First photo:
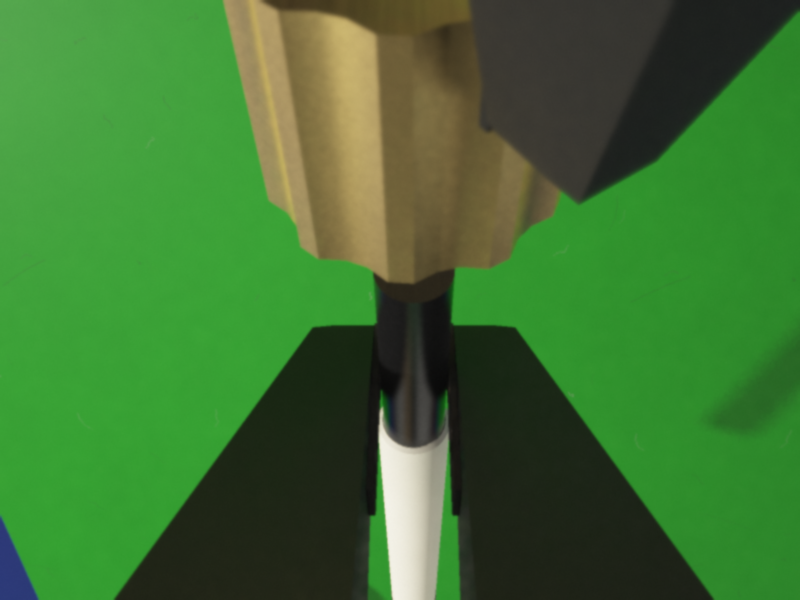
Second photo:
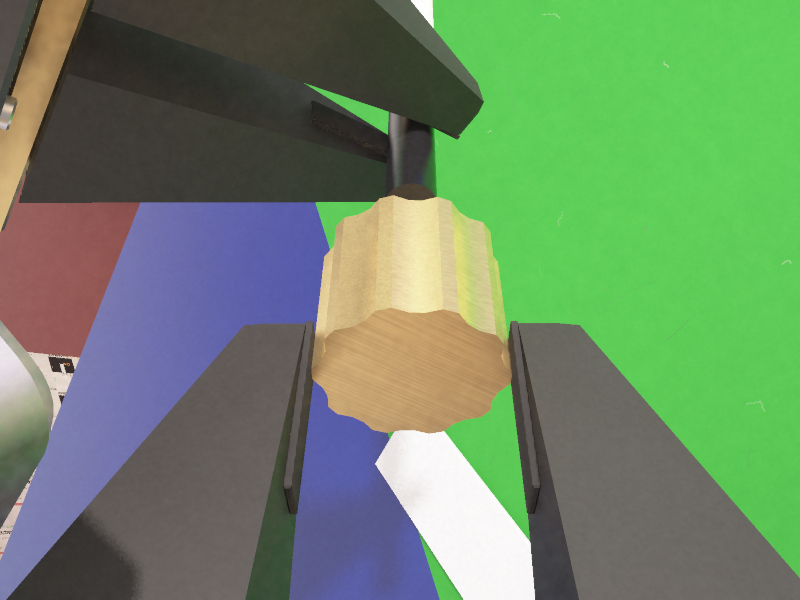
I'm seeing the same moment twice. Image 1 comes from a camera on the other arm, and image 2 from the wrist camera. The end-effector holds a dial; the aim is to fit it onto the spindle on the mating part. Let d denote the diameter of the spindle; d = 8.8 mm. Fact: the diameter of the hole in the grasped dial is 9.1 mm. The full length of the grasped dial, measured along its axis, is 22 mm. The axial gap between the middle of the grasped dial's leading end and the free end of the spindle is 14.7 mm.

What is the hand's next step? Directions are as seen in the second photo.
It's lined up and straight, so push it straight on.
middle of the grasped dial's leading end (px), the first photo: (414, 167)
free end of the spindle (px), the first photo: (413, 269)
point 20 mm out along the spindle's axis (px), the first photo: (413, 120)
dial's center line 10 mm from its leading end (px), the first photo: (413, 73)
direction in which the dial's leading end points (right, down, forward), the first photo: [0.00, 0.59, 0.81]
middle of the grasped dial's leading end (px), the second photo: (411, 264)
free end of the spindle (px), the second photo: (411, 205)
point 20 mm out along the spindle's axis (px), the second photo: (411, 288)
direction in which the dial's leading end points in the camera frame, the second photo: [-0.01, -0.71, 0.70]
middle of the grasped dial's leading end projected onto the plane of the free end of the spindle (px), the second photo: (411, 205)
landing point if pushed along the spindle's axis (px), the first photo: (414, 269)

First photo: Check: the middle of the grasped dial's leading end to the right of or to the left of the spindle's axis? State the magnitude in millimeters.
0.0 mm

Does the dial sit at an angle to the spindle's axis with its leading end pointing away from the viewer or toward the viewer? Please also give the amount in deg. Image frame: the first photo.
0°
